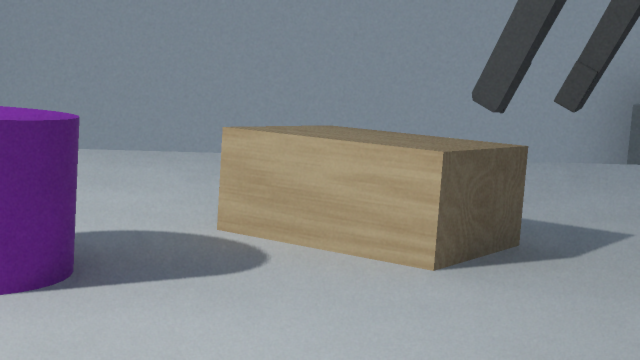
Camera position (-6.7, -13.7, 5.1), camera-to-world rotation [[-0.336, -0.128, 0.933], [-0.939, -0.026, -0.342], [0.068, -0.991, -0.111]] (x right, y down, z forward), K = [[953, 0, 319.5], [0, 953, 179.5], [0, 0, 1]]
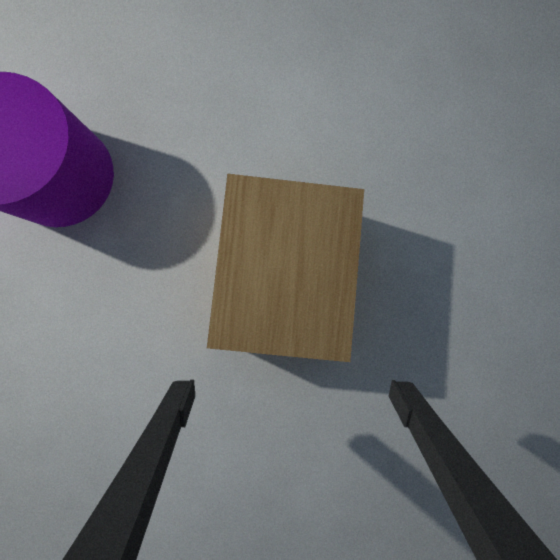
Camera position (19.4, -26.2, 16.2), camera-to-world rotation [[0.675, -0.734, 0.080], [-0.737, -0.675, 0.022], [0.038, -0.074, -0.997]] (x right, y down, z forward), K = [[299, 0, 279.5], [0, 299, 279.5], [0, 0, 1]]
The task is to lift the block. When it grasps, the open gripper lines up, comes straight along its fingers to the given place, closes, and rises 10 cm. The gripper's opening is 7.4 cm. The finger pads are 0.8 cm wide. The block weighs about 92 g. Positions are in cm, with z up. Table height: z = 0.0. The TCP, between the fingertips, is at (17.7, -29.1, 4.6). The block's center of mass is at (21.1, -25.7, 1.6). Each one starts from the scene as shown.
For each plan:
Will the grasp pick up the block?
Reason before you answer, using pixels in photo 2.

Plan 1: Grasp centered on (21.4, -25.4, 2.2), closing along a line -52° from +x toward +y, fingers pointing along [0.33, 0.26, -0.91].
Open fingertips: (207, 252) and (363, 267)
Their height above the table: 2.2 cm
Way in: clear.
The fingers overlap it by 1.3 cm from their tips.
Width at the pads: 6.0 cm
Once gripped, the pads press on it head-on.
Weight: about 92 g
Center of mass: (285, 270)
The pads can hold that.
Answer: Yes

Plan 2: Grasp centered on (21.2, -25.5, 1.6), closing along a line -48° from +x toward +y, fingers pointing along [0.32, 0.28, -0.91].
Open fingertips: (206, 265) and (358, 268)
Their height above the table: 1.6 cm
Way in: clear.
The fingers overlap it by 2.0 cm from their tips.
Width at the pads: 6.2 cm
Once gripped, the pads press on it about 5° from head-on.
Weight: about 92 g
Center of mass: (285, 270)
The pads can hold that.
Answer: Yes

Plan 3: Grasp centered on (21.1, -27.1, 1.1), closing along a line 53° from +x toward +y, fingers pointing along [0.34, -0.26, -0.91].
Open fingertips: (291, 218) and (317, 363)
Their height above the table: 1.1 cm
Way in: a finger hits the block at (263, 209).
Answer: No
